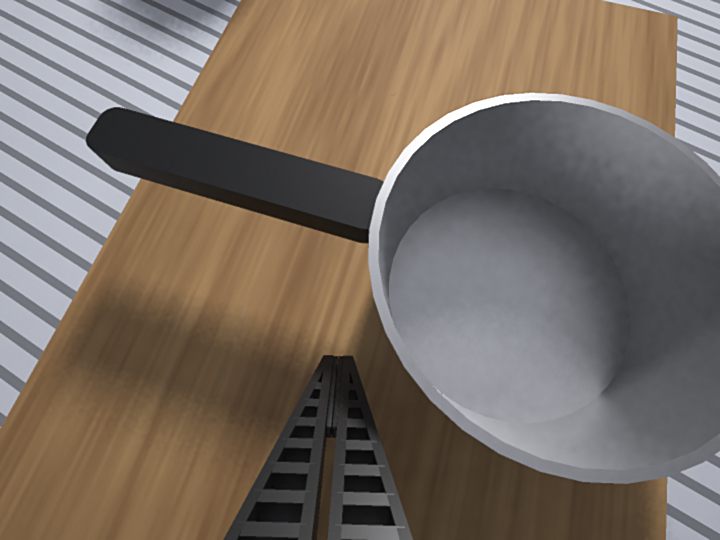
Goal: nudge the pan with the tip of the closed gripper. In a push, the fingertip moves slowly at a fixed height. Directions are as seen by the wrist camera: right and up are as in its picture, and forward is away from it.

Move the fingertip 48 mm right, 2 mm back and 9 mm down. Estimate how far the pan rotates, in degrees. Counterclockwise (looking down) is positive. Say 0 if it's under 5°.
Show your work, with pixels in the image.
The push goes from (338, 360) to (449, 383).
In the image, it goes mostly right.
The center of mass is at (507, 278). Projected to the push's height, it's at (498, 285).
The push's line passes below the center of mass.
Pushing right, below the center of mass, turns it counterclockwise.
Answer: 15

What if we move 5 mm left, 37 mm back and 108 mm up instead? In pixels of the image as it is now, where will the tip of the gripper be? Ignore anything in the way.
(316, 67)

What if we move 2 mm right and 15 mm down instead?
(342, 395)

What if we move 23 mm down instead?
(338, 412)

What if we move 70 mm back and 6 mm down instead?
(321, 453)

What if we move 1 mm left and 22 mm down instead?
(336, 410)
